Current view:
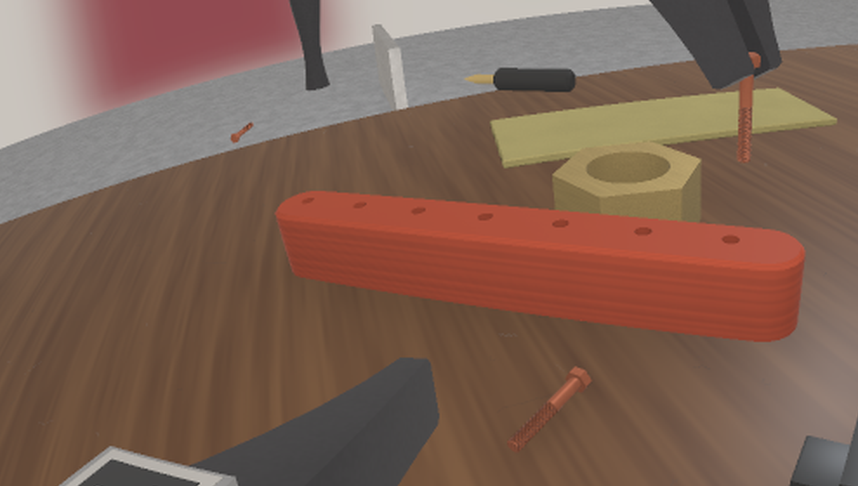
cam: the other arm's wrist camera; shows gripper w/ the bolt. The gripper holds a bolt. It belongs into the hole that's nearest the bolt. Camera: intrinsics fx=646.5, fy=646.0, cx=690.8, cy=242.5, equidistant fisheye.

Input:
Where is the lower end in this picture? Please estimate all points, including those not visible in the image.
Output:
(743, 160)
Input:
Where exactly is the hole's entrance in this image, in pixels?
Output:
(730, 239)
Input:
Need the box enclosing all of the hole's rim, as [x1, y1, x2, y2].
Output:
[721, 235, 739, 243]
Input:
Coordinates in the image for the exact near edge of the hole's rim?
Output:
(730, 243)
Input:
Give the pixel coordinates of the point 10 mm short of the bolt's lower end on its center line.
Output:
(745, 117)
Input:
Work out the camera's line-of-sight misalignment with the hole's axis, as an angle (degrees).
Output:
62
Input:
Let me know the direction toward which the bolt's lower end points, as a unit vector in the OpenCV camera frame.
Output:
[0.00, 0.85, 0.52]
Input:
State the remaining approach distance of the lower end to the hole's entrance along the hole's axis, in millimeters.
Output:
19 mm
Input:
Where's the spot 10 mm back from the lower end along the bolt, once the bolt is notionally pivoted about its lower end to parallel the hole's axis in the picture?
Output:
(745, 116)
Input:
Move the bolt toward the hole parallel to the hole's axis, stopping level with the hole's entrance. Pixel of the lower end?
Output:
(740, 238)
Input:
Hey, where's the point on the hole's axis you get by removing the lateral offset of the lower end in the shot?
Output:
(733, 160)
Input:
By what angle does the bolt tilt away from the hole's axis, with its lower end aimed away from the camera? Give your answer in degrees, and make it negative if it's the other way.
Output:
3
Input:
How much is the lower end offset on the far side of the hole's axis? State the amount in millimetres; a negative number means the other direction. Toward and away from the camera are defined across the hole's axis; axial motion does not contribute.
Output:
1
